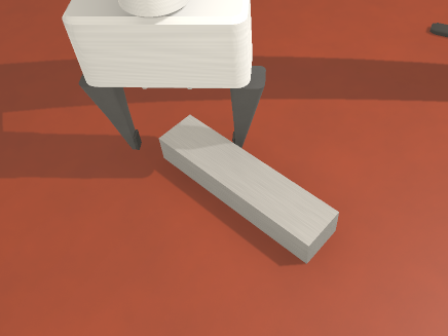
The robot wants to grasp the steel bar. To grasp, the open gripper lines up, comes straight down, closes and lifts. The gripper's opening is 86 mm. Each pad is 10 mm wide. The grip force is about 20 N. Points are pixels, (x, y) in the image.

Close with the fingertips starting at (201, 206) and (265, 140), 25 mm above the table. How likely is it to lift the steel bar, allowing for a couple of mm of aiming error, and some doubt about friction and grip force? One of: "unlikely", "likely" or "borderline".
borderline
